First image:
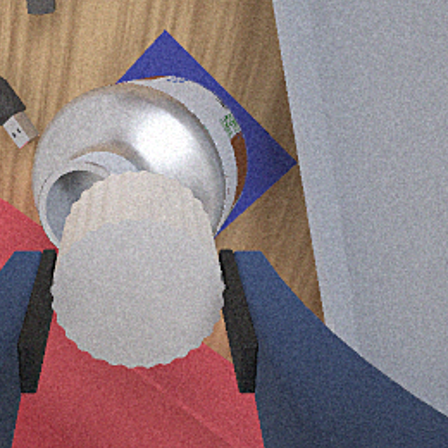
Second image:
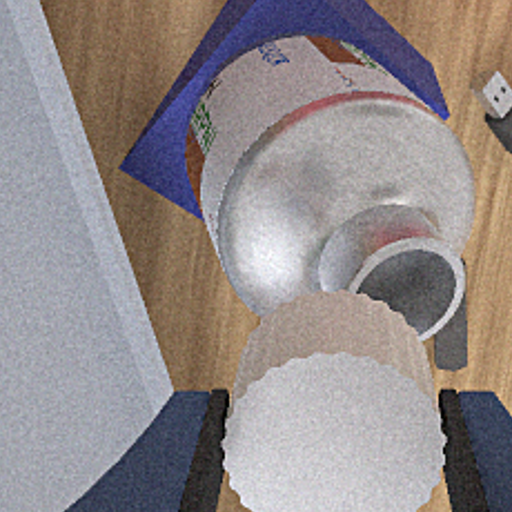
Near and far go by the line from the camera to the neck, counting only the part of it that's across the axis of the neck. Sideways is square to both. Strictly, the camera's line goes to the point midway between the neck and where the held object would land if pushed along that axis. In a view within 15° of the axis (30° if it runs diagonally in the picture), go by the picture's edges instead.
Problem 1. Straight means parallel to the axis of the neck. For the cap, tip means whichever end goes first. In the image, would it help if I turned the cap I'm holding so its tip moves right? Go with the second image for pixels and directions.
No
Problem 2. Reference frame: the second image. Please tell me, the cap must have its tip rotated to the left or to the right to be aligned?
To the left.
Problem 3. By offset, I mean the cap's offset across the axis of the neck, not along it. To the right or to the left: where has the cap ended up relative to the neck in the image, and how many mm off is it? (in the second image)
To the left, 16.6 mm
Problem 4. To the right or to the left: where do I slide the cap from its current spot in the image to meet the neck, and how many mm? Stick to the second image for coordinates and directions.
To the right, 16.6 mm
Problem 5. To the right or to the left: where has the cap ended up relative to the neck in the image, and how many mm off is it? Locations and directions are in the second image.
To the left, 16.6 mm
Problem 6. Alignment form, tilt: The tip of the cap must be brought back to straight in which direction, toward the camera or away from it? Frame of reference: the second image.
The tip must be brought back 19° toward the camera.
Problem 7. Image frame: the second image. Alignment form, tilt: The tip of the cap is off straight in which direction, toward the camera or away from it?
The tip is off straight by 19° away from the camera.
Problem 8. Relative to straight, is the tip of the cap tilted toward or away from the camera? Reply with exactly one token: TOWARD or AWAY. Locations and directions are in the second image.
AWAY
